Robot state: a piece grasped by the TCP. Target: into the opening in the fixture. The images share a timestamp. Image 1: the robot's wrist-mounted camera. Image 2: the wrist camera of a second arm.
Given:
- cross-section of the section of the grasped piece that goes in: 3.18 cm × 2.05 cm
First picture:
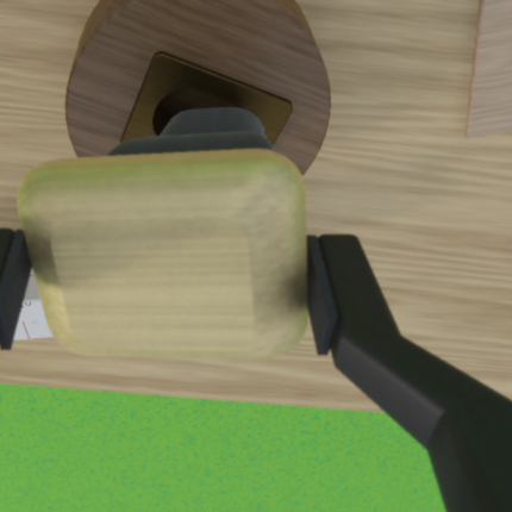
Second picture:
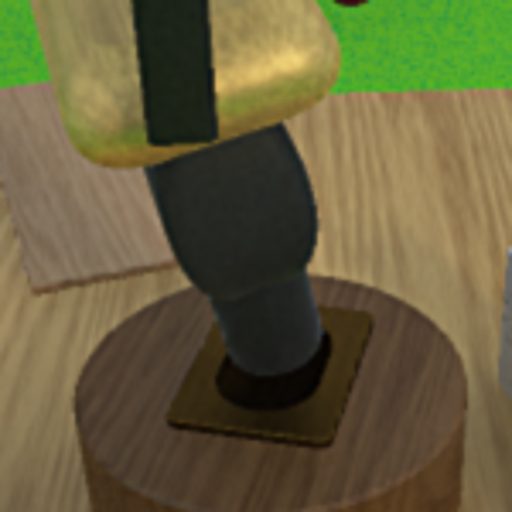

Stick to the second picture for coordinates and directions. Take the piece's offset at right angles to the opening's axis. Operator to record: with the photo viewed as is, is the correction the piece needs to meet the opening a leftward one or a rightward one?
Rightward
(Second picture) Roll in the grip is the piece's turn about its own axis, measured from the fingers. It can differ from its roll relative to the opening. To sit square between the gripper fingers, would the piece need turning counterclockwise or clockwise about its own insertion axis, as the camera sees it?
Clockwise
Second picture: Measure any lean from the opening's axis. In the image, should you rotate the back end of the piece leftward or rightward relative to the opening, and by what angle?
Rightward, 10°
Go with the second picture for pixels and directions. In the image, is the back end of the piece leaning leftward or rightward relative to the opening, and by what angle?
Leftward, 10°
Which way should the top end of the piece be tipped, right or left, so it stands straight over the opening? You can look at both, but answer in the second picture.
It should be tipped right.
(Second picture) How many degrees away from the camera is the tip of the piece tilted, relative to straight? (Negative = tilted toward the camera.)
12°
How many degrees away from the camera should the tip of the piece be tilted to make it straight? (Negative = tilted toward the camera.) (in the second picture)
-12°
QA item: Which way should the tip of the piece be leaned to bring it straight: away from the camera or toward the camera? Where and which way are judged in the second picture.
The tip should be leaned 12° toward the camera.
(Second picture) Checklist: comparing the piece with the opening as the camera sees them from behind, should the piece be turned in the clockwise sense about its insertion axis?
Yes
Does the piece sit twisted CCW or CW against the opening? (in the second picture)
It sits twisted 30° CCW.
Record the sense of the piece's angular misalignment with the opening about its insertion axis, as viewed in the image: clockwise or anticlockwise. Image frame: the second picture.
anticlockwise
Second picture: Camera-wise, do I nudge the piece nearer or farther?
nearer
